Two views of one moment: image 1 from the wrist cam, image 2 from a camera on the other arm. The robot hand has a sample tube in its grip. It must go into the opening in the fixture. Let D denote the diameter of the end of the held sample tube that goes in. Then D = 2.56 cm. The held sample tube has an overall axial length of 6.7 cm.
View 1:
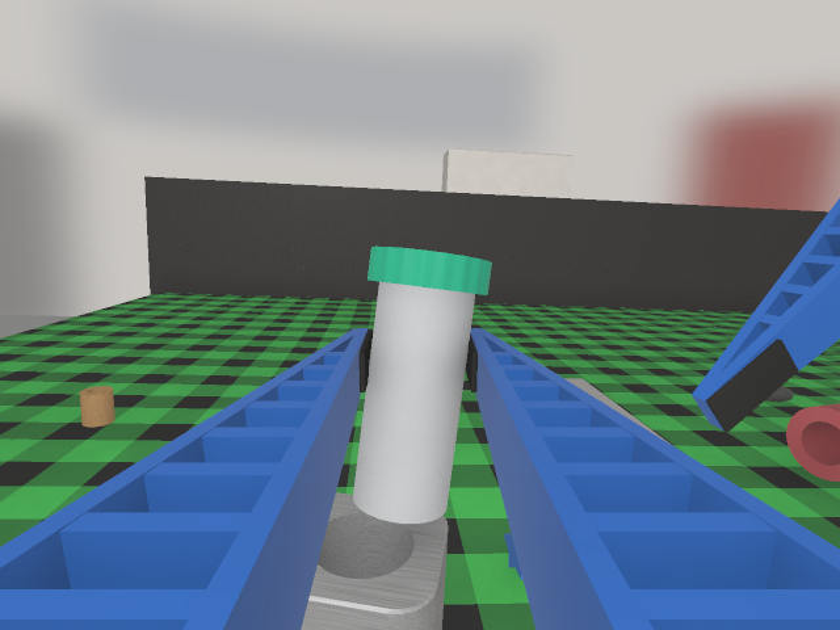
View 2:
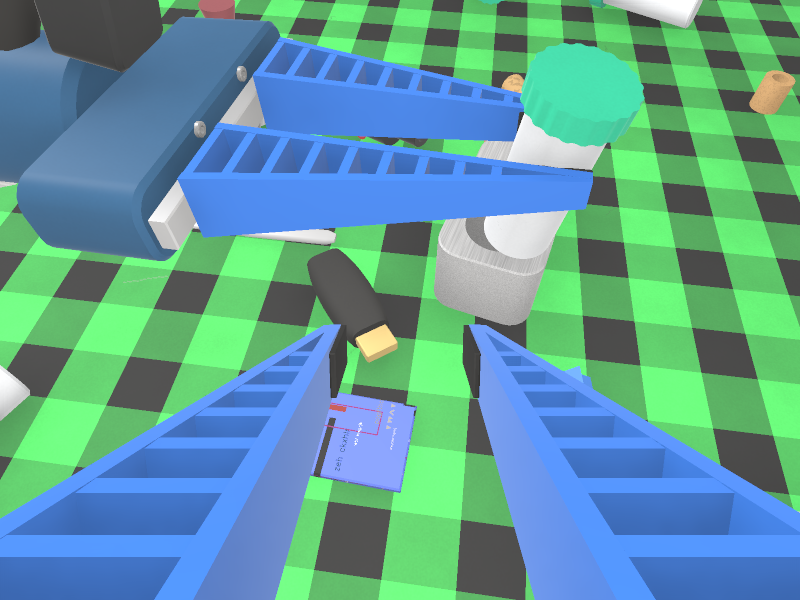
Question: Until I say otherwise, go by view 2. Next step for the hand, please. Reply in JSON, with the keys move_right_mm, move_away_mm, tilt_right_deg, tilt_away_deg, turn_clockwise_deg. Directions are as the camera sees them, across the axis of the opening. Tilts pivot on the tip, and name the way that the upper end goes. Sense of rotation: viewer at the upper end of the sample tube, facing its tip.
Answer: {"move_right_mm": -7.1, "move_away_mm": 8.5, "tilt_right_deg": -7, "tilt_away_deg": 4, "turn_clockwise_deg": 0}
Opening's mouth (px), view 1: [363, 542]
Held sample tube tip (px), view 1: [399, 503]
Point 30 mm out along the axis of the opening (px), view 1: [366, 433]
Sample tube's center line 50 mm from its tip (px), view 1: [423, 321]
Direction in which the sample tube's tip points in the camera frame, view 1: [-0.13, 0.99, 0.05]
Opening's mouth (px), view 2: [498, 226]
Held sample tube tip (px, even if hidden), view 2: [516, 232]
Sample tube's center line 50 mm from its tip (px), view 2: [564, 130]
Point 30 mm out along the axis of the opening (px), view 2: [511, 166]
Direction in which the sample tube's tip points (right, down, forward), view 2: [-0.11, 0.50, 0.86]
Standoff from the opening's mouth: 7 mm
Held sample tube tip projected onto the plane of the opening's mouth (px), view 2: [513, 245]
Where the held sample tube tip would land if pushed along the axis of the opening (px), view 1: [398, 528]
